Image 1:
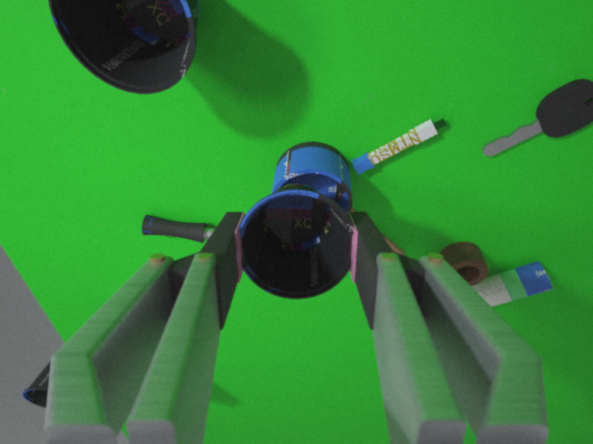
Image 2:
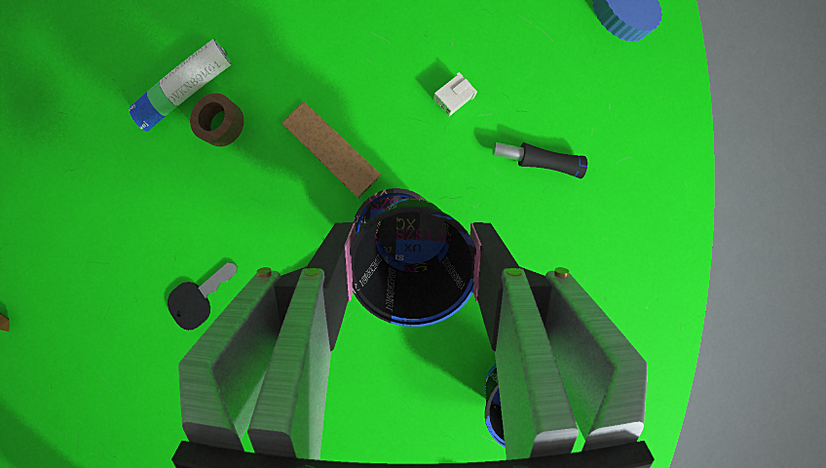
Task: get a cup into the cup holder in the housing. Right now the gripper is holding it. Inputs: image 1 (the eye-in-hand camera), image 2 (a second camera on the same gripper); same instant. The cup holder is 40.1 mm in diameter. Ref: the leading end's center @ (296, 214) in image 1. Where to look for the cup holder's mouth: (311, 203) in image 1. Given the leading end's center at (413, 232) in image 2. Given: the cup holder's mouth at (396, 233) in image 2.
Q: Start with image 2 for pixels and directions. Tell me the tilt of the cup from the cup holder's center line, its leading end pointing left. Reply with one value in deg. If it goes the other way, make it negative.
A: -2.4
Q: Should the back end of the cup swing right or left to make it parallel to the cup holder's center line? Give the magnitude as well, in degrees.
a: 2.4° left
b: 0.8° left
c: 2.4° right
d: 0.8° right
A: c
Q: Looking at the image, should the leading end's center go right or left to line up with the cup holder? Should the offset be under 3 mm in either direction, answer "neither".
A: Left
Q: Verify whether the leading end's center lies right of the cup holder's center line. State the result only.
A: Yes
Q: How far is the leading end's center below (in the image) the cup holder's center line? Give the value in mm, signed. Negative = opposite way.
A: 0
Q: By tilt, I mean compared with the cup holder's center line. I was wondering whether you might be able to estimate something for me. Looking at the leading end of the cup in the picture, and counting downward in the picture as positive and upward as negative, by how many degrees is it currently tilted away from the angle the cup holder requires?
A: -21.2°
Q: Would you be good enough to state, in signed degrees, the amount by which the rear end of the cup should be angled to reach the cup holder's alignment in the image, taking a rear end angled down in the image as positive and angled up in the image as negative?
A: -21.2°
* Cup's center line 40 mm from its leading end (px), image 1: (296, 246)
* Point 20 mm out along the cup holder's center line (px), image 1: (311, 228)
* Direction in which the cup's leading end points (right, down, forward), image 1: [0.00, -0.36, 0.93]
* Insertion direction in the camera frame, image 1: [0.04, -0.67, 0.74]
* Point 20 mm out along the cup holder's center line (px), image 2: (396, 232)
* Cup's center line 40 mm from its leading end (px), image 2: (413, 268)
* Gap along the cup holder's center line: 9 mm
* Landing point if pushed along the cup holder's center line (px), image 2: (412, 232)
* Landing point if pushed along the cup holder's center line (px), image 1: (297, 203)
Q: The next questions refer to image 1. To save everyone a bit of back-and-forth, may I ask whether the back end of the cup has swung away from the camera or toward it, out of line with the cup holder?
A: Toward
